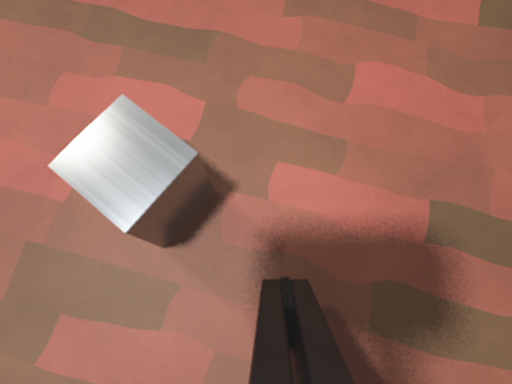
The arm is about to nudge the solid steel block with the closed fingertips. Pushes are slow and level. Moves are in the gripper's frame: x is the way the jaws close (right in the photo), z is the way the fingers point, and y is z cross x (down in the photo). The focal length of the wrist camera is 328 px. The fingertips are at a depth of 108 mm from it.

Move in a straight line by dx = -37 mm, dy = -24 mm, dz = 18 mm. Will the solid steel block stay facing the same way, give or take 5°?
Yes.

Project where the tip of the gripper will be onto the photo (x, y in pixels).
[177, 207]

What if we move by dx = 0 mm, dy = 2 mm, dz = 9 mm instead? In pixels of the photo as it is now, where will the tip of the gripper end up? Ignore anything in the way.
[281, 282]

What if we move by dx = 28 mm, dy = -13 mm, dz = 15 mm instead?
[360, 239]
